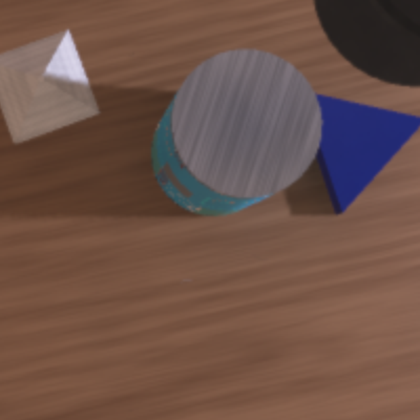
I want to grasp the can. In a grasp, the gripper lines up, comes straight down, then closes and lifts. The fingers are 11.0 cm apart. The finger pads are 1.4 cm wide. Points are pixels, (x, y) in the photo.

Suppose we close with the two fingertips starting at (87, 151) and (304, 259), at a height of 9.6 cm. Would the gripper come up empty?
Yes.
